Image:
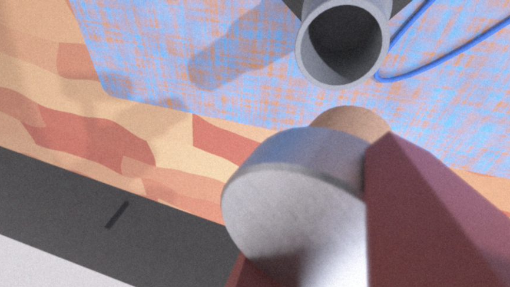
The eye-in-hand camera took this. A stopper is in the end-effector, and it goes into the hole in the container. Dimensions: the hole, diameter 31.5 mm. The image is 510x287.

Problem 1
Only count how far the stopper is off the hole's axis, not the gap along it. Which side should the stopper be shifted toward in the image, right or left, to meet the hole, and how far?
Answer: Left, 6.1 mm
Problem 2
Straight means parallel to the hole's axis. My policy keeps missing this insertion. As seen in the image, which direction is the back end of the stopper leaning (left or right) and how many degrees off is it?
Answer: Left, 12 degrees
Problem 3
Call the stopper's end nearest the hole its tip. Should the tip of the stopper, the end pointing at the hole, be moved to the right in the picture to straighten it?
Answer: No
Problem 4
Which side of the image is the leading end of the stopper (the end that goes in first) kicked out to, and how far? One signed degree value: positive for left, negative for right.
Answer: -12°
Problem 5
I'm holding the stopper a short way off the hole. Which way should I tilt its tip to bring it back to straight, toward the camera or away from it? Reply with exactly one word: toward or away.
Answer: toward
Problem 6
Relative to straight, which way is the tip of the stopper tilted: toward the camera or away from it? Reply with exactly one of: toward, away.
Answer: away
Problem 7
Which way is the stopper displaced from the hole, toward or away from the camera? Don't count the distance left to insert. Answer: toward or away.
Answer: away
